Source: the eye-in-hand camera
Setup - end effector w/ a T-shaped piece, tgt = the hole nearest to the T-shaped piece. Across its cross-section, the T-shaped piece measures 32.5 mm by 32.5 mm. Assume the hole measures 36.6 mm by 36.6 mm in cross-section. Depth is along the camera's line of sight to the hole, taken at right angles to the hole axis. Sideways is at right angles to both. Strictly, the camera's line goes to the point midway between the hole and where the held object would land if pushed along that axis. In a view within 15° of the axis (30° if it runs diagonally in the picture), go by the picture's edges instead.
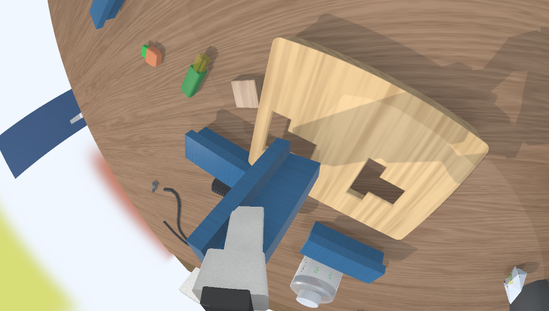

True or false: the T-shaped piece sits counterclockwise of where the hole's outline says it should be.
True.
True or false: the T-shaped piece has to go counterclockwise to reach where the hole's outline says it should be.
False.
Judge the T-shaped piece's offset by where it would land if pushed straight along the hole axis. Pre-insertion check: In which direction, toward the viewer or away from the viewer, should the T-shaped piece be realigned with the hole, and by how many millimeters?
Toward the viewer, 3 mm
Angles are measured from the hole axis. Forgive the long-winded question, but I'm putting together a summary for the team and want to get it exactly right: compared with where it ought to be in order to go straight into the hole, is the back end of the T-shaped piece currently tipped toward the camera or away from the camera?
Away
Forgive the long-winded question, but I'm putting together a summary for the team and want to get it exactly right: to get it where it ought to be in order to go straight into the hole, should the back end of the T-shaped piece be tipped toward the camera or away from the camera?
Toward
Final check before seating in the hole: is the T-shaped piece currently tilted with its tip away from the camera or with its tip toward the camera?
It is tilted with its tip 5° toward the camera.
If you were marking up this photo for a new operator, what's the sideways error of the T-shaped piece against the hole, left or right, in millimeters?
Right, 13 mm
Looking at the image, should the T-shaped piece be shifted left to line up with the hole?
Yes
